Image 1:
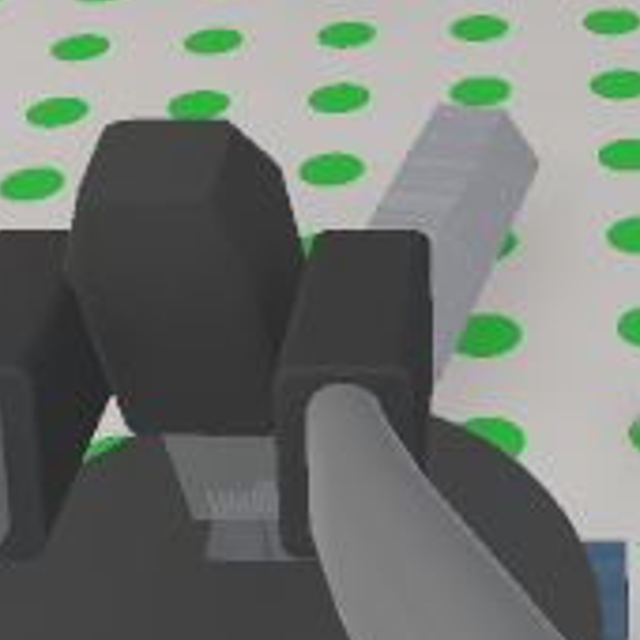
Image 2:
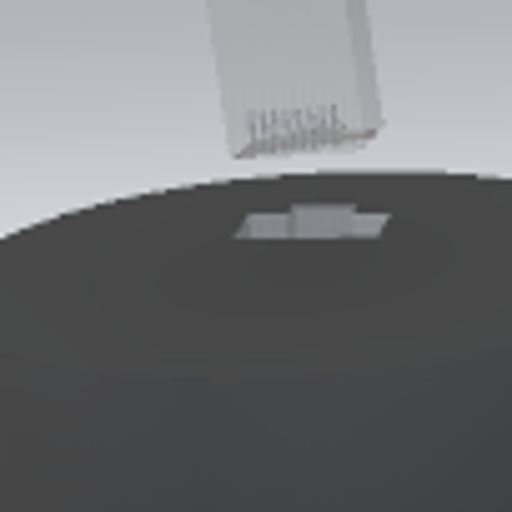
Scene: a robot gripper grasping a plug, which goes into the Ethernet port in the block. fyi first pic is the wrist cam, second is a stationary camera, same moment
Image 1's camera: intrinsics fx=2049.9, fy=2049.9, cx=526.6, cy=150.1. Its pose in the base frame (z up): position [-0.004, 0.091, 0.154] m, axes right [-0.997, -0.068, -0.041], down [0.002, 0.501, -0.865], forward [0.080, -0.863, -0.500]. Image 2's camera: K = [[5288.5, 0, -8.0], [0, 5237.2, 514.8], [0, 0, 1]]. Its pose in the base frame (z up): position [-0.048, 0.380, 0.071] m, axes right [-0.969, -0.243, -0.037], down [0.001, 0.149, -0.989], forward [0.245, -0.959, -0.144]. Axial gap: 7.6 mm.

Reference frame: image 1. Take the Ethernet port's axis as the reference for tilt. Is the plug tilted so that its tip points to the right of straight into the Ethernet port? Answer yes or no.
yes

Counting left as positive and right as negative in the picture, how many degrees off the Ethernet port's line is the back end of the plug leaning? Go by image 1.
4°

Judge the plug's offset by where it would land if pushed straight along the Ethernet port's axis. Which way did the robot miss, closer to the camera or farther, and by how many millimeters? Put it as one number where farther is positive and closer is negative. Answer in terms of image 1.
-1.9 mm

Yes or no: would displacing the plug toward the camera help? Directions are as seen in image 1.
No

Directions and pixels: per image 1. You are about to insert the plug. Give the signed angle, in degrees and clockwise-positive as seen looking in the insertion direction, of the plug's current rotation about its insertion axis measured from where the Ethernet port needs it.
+4°

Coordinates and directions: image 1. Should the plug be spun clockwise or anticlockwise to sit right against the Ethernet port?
anticlockwise

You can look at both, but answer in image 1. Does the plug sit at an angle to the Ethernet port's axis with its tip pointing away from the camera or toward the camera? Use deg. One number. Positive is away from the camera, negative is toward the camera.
-1
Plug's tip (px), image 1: (265, 491)
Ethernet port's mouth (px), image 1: (275, 529)
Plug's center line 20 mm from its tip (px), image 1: (214, 336)
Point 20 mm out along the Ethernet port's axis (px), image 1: (244, 381)
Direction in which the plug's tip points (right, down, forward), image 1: [0.13, 0.75, 0.65]
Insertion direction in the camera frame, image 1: [0.05, 0.75, 0.65]
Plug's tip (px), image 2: (307, 144)
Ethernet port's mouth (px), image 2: (312, 225)
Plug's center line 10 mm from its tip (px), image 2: (290, 28)
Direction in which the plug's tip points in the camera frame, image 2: [0.16, 0.94, 0.31]
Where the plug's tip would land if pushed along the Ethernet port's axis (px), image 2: (312, 232)
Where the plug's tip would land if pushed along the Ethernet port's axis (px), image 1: (276, 545)

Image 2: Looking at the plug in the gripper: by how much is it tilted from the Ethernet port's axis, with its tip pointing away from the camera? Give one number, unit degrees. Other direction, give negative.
-1
